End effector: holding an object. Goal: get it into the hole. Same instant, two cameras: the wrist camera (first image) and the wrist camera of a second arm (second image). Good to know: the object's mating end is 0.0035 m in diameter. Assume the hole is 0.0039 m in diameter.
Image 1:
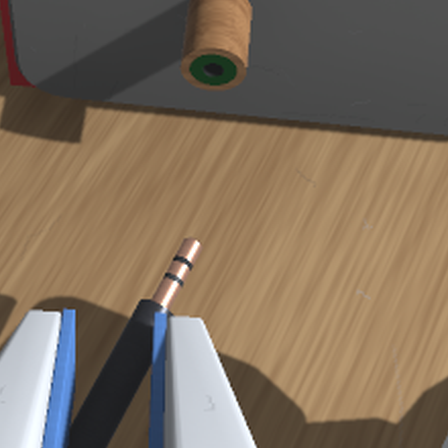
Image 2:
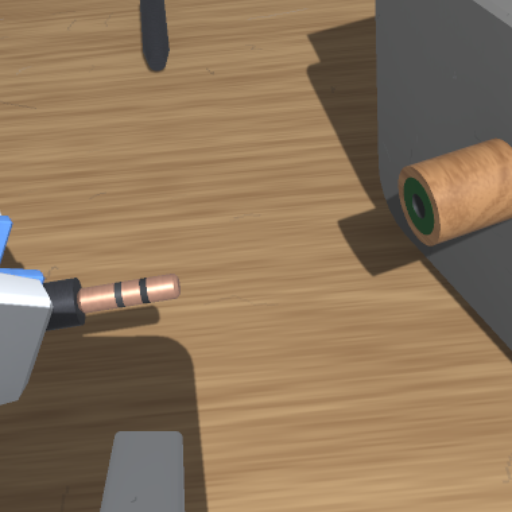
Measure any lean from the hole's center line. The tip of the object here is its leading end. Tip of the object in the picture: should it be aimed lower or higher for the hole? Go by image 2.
higher
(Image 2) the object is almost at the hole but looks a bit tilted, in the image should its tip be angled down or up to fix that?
its tip should be angled up.
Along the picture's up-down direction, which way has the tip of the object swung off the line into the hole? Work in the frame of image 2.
Downward
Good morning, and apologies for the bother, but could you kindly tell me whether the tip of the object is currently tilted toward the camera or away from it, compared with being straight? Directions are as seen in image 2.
Toward
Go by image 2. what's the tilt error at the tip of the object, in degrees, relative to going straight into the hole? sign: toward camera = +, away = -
+19.1°
